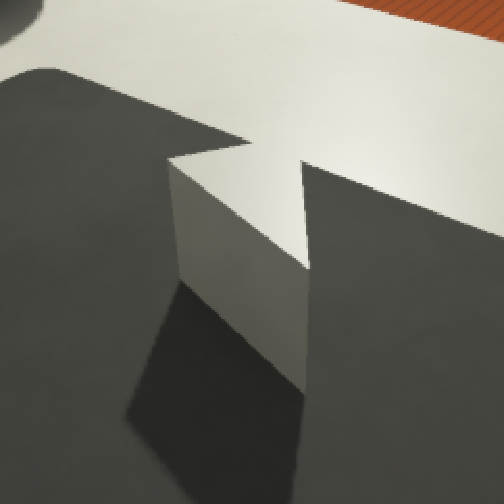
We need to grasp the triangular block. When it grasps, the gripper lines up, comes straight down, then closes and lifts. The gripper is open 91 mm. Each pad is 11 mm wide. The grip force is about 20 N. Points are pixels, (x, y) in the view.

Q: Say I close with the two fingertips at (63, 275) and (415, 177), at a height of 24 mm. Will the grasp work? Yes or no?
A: Yes
